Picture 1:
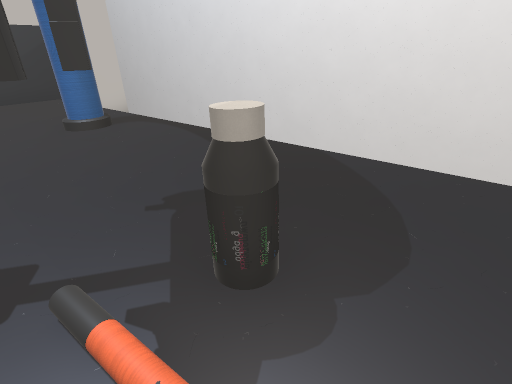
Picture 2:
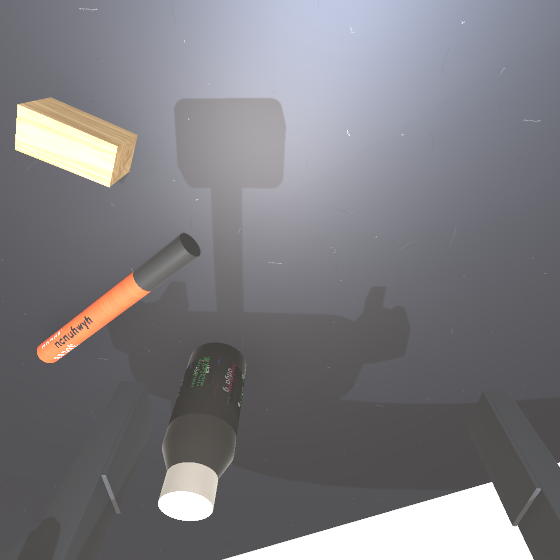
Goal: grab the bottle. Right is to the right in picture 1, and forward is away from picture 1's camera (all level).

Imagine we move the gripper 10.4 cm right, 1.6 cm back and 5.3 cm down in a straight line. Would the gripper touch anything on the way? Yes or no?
No
